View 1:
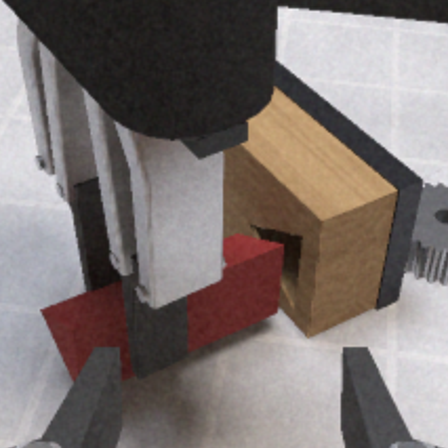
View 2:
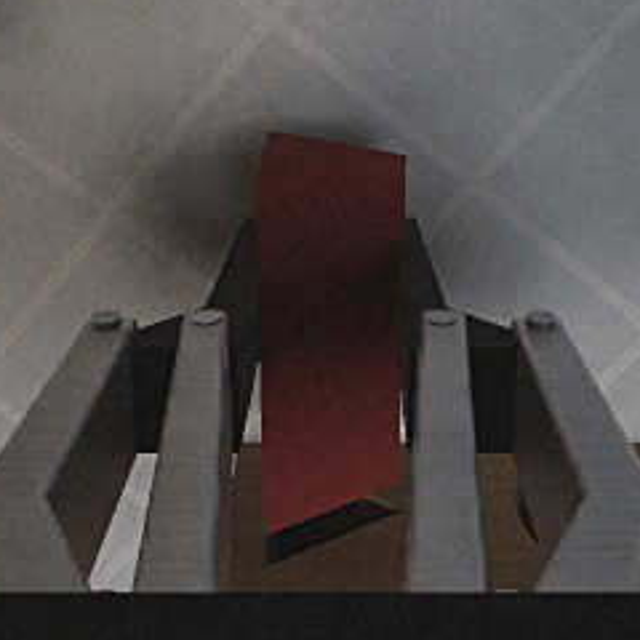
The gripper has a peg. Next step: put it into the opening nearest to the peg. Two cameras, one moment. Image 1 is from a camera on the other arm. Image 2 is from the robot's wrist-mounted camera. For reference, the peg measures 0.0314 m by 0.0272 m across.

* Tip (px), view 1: x=265, y=264
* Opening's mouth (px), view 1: x=281, y=257
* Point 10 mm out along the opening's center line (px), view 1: x=256, y=267
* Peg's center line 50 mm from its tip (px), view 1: x=133, y=318
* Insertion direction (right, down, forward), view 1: [0.84, -0.34, 0.43]
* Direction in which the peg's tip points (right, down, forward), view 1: [0.84, -0.34, 0.42]
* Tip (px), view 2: x=313, y=483
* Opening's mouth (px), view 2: x=314, y=508
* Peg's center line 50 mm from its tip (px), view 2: x=311, y=268
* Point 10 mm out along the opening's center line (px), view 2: x=313, y=469
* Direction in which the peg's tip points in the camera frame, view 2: [0.00, 0.96, 0.29]
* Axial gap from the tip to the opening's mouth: 6.4 mm
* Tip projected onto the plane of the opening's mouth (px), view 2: x=313, y=508
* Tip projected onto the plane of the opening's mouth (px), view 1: x=281, y=257
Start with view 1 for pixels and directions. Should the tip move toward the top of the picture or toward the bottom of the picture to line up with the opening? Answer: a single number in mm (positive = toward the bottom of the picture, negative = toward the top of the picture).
-0.1
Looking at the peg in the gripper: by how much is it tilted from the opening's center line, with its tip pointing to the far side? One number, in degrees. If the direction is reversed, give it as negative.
0
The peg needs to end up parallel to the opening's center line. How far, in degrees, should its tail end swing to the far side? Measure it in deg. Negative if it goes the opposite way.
0
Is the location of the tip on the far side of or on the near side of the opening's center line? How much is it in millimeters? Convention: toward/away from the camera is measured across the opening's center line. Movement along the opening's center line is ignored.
Near side, 0.1 mm
